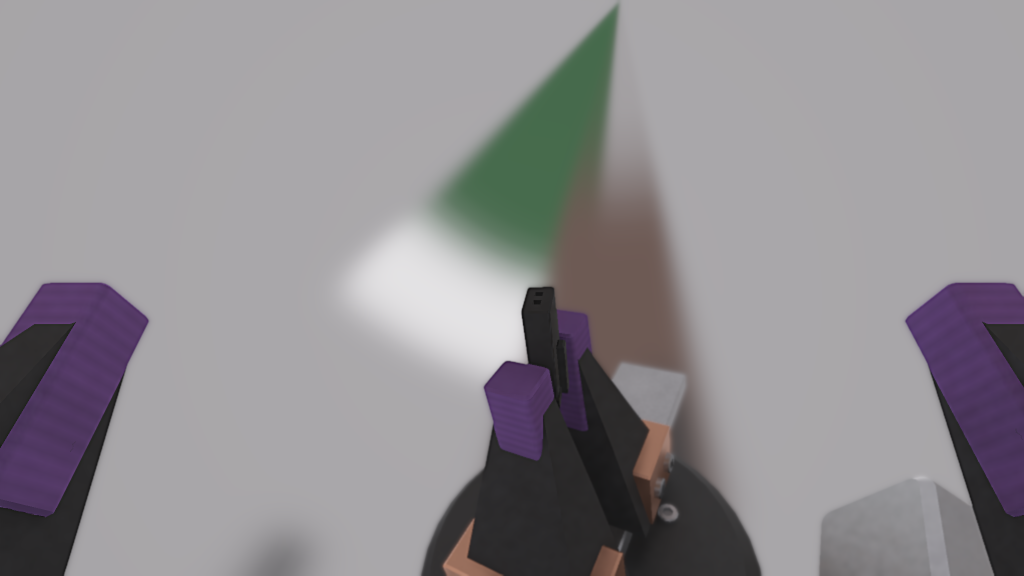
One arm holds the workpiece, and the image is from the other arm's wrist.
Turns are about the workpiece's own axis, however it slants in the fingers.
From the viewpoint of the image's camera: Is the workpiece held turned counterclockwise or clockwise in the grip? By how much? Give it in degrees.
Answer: Counterclockwise, 19°
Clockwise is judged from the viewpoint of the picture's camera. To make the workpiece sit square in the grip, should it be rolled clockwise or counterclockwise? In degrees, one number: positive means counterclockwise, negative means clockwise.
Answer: -19
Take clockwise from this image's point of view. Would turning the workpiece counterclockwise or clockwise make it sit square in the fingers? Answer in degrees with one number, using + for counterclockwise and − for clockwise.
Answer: -19
